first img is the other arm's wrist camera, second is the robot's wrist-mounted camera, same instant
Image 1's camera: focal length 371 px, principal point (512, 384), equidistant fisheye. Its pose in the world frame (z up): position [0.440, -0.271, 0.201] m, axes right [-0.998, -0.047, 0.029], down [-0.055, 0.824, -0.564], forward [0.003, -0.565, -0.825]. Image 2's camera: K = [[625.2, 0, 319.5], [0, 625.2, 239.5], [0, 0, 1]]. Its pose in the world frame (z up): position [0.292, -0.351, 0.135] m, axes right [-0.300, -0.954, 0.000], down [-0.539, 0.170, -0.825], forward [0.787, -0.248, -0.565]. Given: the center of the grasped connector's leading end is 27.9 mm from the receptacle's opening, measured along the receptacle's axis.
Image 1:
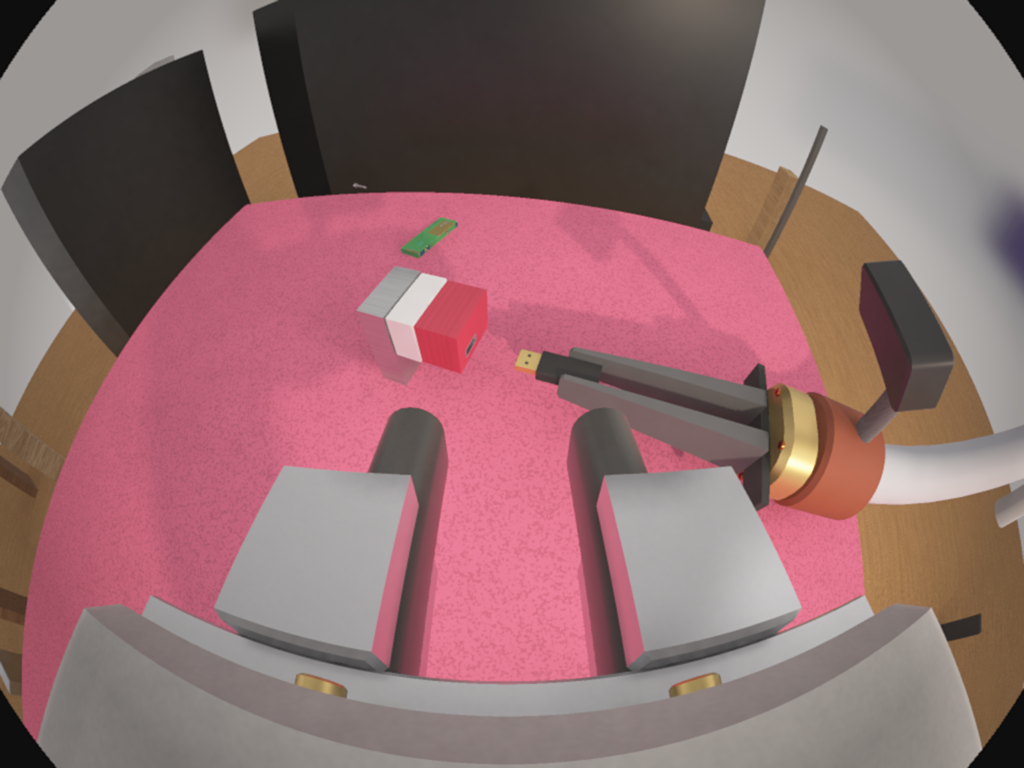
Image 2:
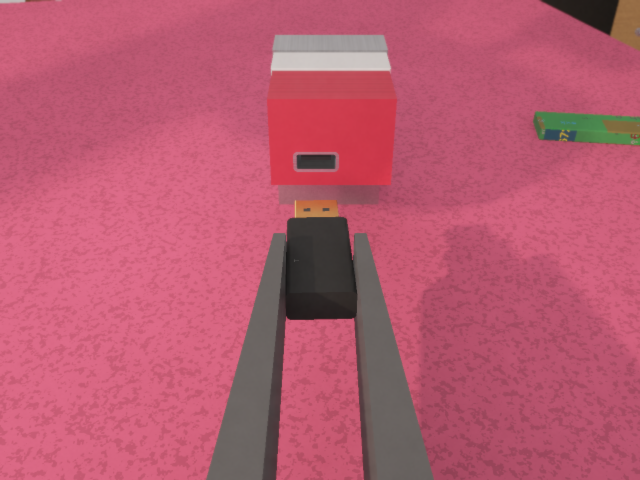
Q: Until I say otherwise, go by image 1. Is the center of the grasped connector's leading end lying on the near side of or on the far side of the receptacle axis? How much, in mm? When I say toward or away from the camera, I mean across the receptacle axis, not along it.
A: 0.0 mm
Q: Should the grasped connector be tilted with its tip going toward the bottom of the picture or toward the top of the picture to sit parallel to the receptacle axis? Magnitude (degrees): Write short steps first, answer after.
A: Tip at (517, 359)
30 mm back along its center line: (571, 373)
If it were straight, that would be at (570, 375)
The difference has a component of 2.7 px toward the top of the picture
At about 1.87 px/mm, that's 2.7 / 1.87 = 1.4 mm
Its tail end leans asin(1.4 / 30) = 3° that way, so its tip points toward the bottom of the picture
Answer: Up, 3 deg
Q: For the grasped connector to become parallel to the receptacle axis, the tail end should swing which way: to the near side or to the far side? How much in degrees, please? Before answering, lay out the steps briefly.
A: If it were straight, the grasped connector would be seen about 80° from end-on
It's seen about 79° from end-on
Its tail end leans 80 - 79 = 1° to the near side, so its tip points to the far side
Answer: Far side, 1 deg
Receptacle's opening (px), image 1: (471, 345)
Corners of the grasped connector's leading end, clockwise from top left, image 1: (521, 348), (521, 353), (514, 370), (514, 365)
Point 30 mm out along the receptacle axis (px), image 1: (521, 360)
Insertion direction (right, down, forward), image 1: [-0.94, -0.30, 0.17]
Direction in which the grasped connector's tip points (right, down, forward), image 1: [-0.95, -0.25, 0.18]
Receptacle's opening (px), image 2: (316, 161)
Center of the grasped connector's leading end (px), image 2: (315, 206)
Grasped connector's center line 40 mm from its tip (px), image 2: (320, 291)
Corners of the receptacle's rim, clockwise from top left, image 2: (296, 154), (335, 154), (335, 169), (296, 169)
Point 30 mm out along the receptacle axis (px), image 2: (315, 211)
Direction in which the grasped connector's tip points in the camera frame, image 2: [-0.03, -0.54, 0.84]
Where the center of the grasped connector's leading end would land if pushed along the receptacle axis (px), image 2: (316, 161)
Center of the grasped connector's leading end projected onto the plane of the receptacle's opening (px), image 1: (471, 345)
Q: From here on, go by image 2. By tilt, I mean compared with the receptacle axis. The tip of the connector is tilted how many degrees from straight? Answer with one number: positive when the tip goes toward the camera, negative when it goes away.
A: -2°
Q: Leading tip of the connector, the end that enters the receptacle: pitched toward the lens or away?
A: Away
